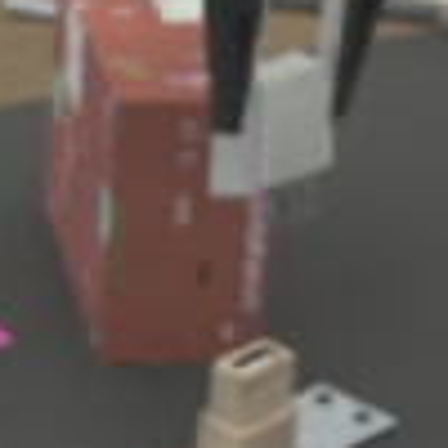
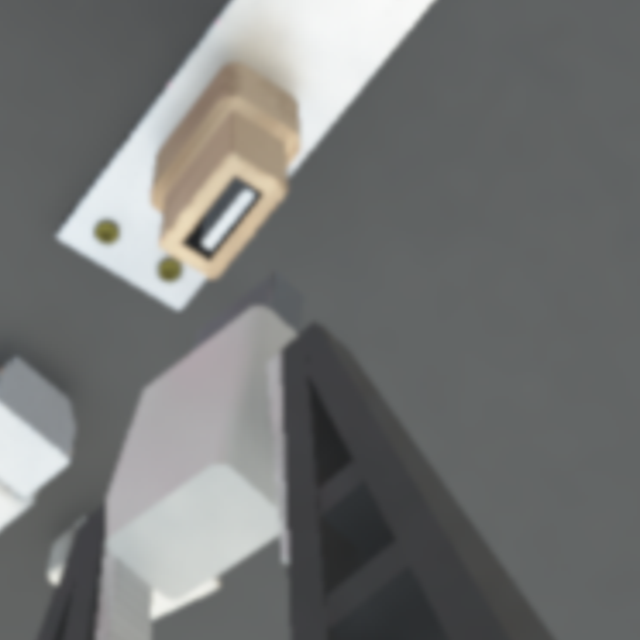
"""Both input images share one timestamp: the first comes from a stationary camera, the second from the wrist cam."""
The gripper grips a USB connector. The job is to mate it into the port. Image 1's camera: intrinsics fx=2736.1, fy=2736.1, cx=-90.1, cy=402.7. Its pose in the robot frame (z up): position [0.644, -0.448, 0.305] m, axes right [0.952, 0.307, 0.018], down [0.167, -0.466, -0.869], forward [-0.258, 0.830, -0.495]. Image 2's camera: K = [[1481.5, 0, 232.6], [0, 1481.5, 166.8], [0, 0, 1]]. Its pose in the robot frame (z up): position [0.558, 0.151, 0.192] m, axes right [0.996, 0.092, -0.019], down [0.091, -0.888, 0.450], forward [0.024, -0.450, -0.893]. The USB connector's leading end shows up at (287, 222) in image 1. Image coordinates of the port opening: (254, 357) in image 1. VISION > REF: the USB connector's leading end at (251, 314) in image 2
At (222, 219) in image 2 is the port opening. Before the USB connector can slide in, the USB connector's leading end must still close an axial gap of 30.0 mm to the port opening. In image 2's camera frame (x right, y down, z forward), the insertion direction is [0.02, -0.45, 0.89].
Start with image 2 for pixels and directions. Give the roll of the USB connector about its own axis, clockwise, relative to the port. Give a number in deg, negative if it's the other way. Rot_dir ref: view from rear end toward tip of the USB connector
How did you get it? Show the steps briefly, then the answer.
Across its tip, its midline runs from (236, 300) to (266, 328)
Matched to the port, that would run from (234, 302) to (268, 325)
So it's rolled about 10° clockwise
Answer: 10

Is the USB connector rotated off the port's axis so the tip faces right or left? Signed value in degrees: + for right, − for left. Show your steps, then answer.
Tip at (251, 314)
30 mm back along its center line: (204, 498)
If it were straight, that would be at (248, 497)
The difference has a component of 43.6 px left
At about 11.31 px/mm, that's 43.6 / 11.31 = 3.9 mm
Its rear end leans asin(3.9 / 30) = 7° that way, so its tip points right
Answer: 7

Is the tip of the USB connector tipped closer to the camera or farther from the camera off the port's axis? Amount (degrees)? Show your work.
Tip at (251, 314)
30 mm back along its center line: (204, 498)
If it were straight, that would be at (248, 497)
The difference has a component of 4.4 px farther from the camera
At about 8.96 px/mm, that's 4.4 / 8.96 = 0.5 mm
Its rear end leans asin(0.5 / 30) = 1° that way, so its tip points closer to the camera
Answer: Closer, 1°

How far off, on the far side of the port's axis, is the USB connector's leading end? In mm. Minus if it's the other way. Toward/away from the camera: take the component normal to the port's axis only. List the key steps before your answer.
Image 2: tip at (251, 314), port at (222, 219)
Image 1: tip at (287, 222), port at (254, 357)
Let g be the gap along the axis, d the offset away from image 2's camera, and s the offset to the right in image 2
s ≈ 3.8 mm
In image 2 it looks 9.9 mm out along the axis: 0.48 g + 0.88 d - 0.02 s = 9.9
In image 1 it looks 28.7 mm out along the axis: 0.88 g - 0.47 d - 0.05 s = 28.7
Solving: g = 30.1 mm, d = -5.1 mm
Answer: -5.1
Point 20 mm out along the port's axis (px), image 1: (262, 273)
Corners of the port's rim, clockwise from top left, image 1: (226, 362), (265, 345), (282, 353), (243, 371)
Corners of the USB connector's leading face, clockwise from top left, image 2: (197, 330), (276, 269), (306, 297), (226, 357)
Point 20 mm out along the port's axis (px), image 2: (217, 303)
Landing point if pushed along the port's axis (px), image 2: (253, 184)
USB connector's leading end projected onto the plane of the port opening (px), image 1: (275, 349)
